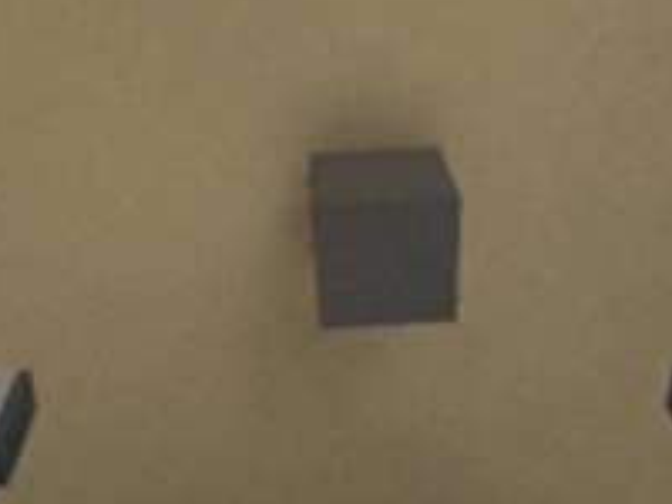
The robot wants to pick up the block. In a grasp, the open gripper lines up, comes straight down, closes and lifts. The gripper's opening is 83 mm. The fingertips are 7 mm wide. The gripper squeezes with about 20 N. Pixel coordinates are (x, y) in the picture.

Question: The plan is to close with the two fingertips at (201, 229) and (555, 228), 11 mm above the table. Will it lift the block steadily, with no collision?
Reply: Yes
